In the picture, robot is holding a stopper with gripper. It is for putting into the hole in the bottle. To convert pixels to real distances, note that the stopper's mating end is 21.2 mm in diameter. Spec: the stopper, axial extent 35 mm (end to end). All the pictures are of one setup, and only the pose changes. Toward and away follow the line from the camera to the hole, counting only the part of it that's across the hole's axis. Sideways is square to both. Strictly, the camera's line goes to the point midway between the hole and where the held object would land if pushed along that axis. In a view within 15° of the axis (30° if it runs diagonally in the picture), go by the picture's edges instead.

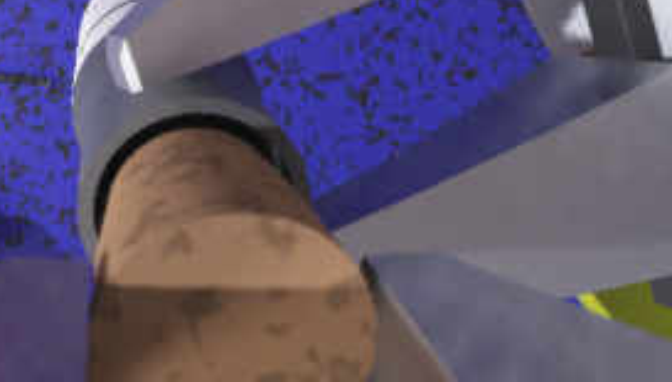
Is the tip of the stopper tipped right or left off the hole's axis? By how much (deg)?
0 deg
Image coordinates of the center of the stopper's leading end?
(194, 210)
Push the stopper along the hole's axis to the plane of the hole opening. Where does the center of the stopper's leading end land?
(193, 208)

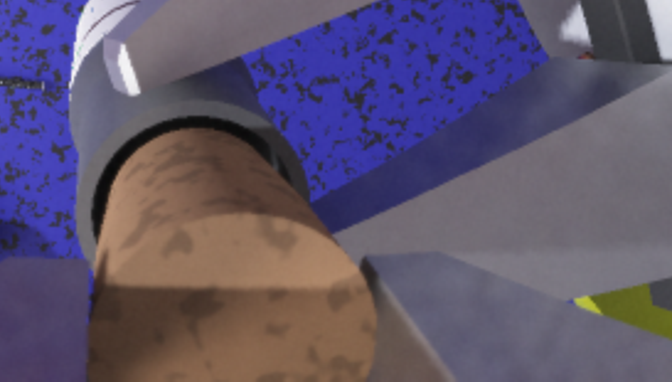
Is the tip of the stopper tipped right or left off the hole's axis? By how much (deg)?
0 deg
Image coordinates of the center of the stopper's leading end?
(194, 210)
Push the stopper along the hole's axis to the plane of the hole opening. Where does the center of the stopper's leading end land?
(194, 209)

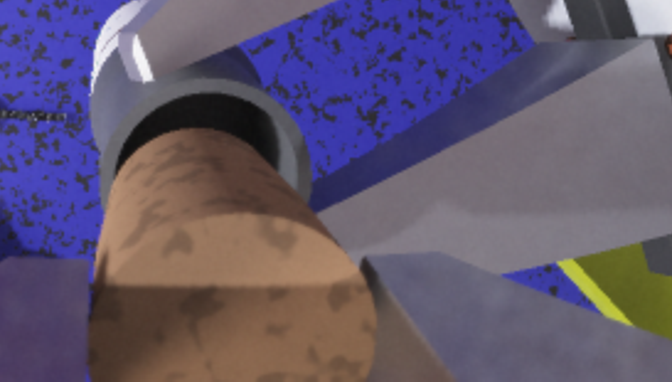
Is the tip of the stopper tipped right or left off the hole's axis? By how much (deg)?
0 deg
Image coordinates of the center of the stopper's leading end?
(194, 210)
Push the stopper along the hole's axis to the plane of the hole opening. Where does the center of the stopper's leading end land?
(185, 183)

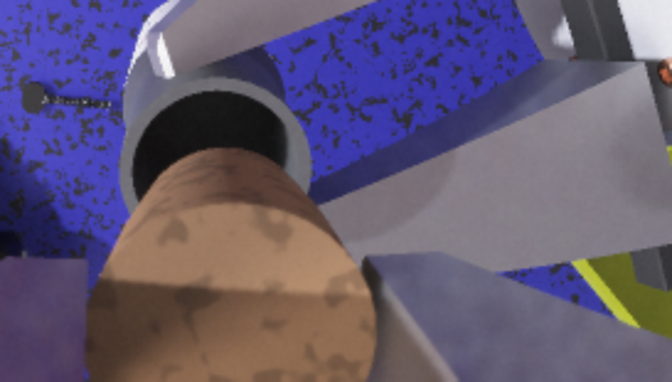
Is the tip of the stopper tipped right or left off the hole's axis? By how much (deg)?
2 deg right
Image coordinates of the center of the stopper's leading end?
(223, 230)
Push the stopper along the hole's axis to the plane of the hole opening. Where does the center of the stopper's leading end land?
(214, 173)

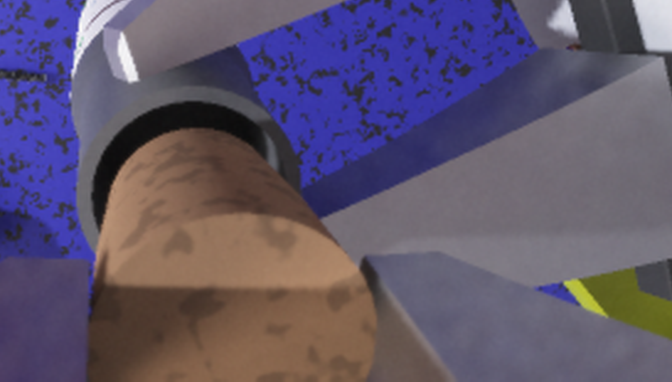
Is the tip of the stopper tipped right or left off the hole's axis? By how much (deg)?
0 deg
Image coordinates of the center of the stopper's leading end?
(194, 210)
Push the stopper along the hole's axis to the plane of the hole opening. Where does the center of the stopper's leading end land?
(189, 195)

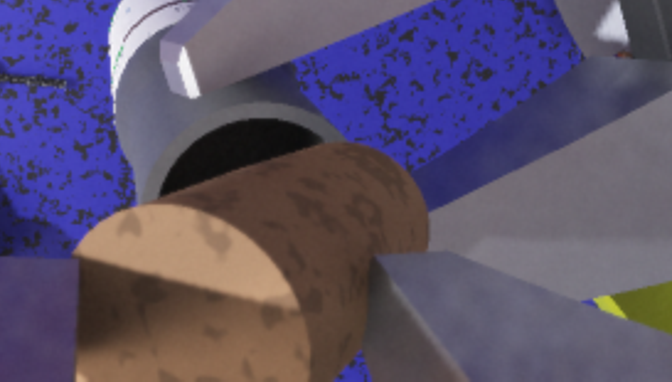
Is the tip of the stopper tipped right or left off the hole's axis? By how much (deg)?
28 deg right
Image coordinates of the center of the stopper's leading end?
(345, 226)
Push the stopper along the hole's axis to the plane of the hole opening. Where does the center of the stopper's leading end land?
(333, 208)
